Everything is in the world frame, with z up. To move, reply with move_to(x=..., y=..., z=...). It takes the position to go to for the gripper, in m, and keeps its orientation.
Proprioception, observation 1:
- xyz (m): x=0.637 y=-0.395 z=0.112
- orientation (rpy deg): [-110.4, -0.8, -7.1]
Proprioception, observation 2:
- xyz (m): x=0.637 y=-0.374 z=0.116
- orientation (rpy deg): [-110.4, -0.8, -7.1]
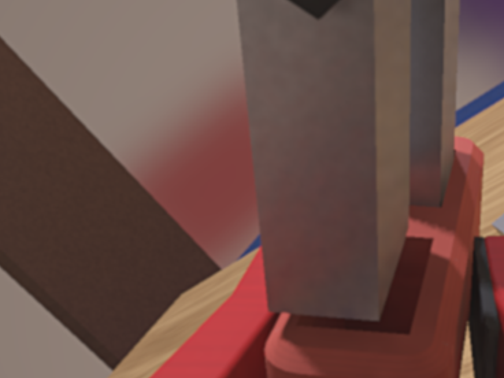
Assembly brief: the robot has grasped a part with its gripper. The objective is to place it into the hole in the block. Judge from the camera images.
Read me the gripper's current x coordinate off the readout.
0.637
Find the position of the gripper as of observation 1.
x=0.637 y=-0.395 z=0.112
